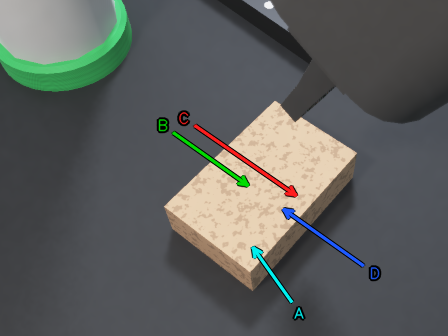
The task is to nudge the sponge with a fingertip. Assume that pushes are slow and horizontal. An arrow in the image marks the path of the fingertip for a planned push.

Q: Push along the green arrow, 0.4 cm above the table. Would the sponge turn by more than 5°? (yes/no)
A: no
